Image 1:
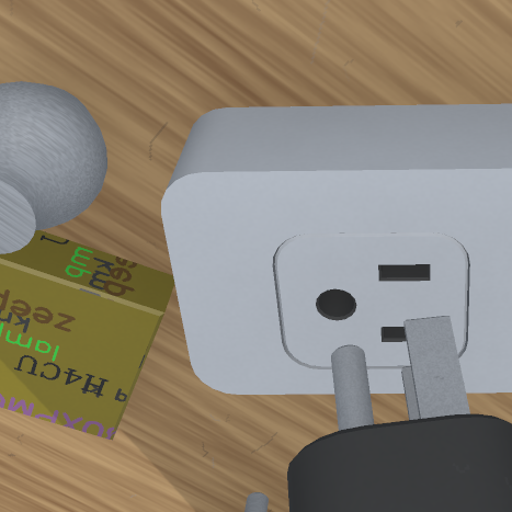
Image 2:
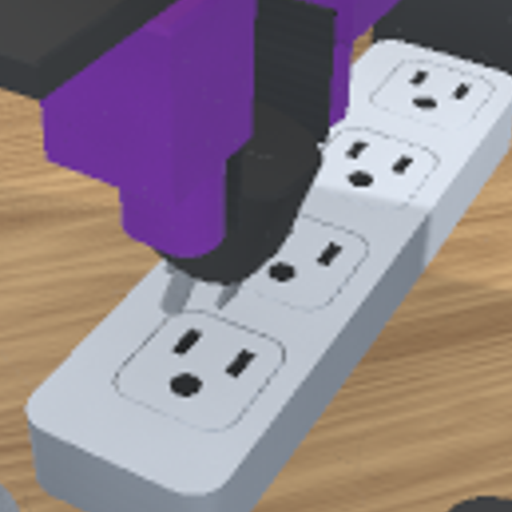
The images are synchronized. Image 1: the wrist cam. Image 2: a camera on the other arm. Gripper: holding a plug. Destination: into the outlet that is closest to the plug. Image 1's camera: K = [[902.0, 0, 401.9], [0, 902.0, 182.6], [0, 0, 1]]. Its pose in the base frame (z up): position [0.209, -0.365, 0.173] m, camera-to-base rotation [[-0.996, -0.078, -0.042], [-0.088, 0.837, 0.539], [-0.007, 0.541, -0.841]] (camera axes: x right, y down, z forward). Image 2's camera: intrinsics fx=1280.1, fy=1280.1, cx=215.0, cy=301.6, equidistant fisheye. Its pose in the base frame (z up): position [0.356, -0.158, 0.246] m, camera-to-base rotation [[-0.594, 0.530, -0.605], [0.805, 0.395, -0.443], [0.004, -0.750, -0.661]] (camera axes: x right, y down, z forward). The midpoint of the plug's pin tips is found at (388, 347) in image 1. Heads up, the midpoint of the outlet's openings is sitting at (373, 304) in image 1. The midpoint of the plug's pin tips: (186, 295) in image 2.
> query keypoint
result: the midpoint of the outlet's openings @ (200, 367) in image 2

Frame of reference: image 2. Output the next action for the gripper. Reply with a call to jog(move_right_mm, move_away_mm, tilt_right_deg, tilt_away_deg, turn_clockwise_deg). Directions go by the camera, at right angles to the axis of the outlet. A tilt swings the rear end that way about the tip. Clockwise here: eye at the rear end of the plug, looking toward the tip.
jog(2.7, -5.1, -18, 1, -2)
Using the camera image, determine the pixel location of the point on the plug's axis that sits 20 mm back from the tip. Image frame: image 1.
(409, 483)
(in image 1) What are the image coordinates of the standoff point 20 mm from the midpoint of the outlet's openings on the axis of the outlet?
(368, 397)
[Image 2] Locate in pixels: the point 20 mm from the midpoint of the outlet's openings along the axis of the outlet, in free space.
(200, 293)
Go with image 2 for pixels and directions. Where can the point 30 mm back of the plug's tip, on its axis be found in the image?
(236, 181)
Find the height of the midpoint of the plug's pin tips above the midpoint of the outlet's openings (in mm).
15.1 mm
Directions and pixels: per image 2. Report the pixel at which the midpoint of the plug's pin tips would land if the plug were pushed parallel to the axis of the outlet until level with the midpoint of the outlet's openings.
(187, 350)
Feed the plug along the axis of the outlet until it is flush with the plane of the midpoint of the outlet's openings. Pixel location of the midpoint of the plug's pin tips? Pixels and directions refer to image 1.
(390, 280)
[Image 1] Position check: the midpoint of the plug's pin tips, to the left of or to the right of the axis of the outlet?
right
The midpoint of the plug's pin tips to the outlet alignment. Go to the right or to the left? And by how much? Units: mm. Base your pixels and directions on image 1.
left, 2.6 mm
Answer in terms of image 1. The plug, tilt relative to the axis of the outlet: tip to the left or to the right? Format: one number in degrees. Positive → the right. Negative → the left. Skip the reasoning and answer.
-9
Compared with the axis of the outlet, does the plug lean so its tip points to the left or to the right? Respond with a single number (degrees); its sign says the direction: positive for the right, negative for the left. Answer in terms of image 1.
-9
